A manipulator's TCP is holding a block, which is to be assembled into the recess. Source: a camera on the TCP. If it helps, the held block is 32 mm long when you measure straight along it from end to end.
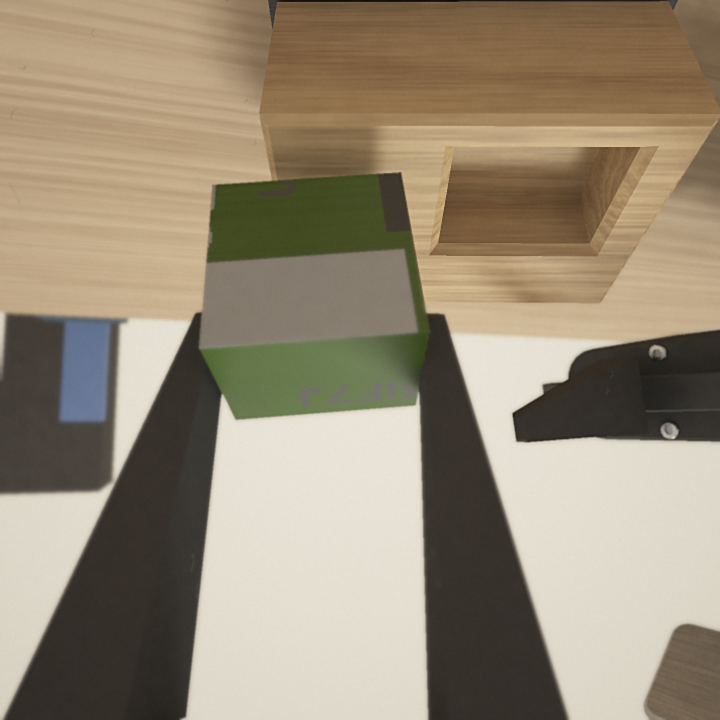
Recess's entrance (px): [530, 207]
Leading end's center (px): [313, 228]
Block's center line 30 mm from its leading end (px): [320, 371]
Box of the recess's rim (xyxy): [438, 154, 642, 250]
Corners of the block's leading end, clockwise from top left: [212, 184], [401, 171], [395, 264], [240, 275]
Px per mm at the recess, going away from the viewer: 3.7
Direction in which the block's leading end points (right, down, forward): [-0.08, -0.86, 0.51]
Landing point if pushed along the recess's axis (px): [316, 183]
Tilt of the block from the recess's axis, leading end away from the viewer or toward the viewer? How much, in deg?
Away, 1°
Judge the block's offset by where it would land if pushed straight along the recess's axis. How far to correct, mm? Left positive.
-41 mm
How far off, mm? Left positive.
41 mm
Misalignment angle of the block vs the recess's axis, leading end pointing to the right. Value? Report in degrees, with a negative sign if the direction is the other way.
-6
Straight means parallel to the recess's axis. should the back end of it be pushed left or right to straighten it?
left
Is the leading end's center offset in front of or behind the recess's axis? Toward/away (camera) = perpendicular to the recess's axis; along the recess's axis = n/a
In front
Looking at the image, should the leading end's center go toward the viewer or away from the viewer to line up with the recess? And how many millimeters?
Away, 12 mm
